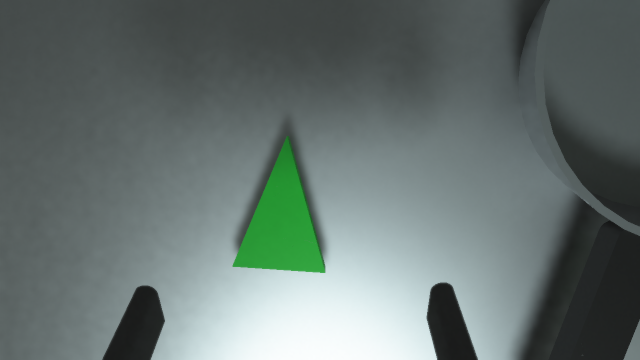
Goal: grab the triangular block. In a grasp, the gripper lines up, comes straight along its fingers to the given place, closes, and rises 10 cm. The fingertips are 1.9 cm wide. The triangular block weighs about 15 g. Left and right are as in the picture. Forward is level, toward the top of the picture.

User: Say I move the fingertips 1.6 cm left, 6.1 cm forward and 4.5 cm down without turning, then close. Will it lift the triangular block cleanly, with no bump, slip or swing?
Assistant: No.

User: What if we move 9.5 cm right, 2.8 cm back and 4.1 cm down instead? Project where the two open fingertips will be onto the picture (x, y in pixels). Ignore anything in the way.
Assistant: (417, 332) and (625, 330)

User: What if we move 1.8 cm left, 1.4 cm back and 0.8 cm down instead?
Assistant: (120, 333) and (371, 331)

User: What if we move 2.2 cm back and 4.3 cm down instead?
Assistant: (198, 317) and (404, 315)
